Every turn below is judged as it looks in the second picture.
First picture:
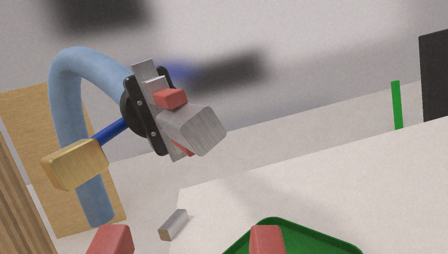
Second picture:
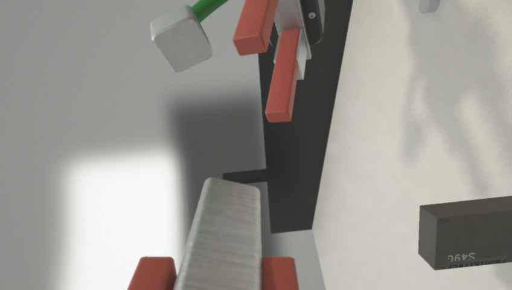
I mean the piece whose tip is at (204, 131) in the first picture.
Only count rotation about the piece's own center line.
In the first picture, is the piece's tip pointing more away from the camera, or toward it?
toward
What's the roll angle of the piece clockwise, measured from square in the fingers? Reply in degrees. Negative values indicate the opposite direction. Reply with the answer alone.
14
